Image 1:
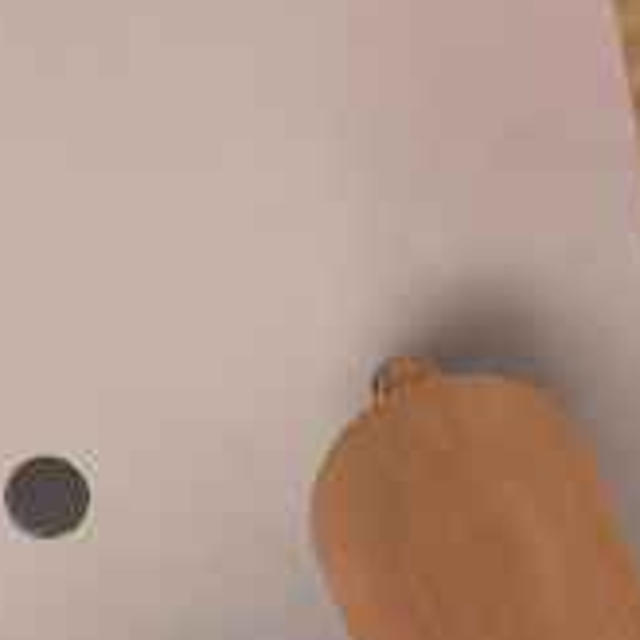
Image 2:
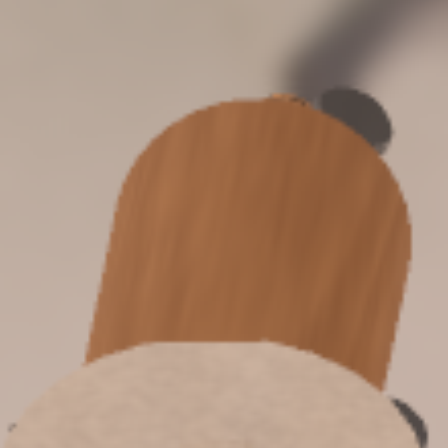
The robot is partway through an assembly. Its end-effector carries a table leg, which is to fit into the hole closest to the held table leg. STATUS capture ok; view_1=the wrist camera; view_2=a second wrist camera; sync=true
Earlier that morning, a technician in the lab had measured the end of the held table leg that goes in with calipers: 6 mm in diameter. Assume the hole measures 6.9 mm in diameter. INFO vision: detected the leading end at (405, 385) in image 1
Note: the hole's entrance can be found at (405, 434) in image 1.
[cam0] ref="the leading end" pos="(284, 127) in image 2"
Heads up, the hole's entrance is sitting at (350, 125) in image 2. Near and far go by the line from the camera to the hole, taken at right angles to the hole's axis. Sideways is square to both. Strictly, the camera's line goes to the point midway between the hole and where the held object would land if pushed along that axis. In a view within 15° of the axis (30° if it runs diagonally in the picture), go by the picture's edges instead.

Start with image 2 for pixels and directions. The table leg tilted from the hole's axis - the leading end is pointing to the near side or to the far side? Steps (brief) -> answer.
Leading end at (284, 127)
30 mm back along its center line: (253, 282)
If it were straight, that would be at (139, 345)
The difference has a component of 98.8 px to the near side
At about 10.92 px/mm, that's 98.8 / 10.92 = 9.0 mm
Its tail end leans asin(9.0 / 30) = 17° that way, so its leading end points to the far side
So: far side

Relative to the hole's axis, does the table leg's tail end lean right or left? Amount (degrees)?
8° right
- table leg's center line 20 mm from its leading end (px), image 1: (449, 493)
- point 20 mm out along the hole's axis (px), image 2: (263, 264)
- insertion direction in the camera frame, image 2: [0.37, -0.44, 0.82]
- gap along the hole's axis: 2.8 mm
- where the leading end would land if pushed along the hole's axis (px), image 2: (296, 109)
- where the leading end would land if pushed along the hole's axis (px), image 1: (407, 379)

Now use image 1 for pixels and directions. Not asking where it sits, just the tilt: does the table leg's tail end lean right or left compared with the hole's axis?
right

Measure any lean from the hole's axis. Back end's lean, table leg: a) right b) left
a

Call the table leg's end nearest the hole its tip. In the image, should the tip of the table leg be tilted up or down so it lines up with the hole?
down

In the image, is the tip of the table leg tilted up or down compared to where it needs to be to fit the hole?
up
